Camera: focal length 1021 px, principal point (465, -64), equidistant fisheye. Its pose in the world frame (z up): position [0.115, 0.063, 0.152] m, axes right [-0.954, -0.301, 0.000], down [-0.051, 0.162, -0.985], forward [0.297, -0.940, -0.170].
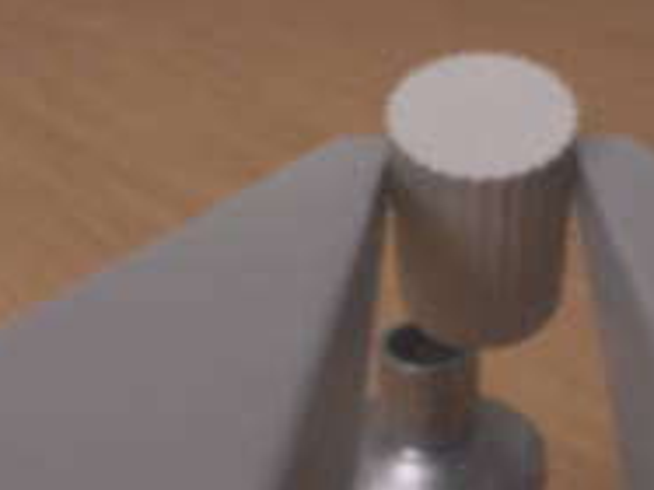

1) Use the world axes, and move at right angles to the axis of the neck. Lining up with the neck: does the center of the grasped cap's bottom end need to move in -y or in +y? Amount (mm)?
-y, 4.5 mm

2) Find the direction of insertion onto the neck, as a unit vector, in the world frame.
[0.00, 0.00, -1.00]

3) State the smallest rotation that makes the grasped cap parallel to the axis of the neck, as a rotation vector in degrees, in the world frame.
[21, 6, 0]

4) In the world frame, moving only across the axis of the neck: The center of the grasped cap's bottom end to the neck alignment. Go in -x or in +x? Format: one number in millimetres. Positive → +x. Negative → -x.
8.8

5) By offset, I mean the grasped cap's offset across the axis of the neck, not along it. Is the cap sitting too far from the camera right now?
No

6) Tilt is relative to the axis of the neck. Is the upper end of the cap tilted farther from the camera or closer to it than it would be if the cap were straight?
closer

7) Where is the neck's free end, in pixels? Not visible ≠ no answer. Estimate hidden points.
(428, 342)

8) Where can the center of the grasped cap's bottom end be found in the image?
(480, 285)

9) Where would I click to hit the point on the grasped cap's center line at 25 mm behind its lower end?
(481, 143)

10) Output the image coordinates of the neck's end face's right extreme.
(480, 342)

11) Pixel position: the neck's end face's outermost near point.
(427, 371)

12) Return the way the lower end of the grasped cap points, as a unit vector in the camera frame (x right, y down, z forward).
[0.01, 0.85, 0.52]

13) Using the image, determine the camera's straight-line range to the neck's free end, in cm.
14.5 cm

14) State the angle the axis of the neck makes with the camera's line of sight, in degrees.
57°

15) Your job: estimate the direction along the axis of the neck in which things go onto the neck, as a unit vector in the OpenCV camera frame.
[0.00, 0.99, 0.17]

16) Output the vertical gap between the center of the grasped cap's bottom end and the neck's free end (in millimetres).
13.2 mm

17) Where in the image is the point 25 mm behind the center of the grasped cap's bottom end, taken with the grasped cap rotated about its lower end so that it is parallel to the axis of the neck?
(481, 101)

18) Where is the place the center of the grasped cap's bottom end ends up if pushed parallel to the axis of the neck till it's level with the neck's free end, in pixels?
(480, 370)

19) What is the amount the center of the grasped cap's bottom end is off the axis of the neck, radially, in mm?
9.9 mm
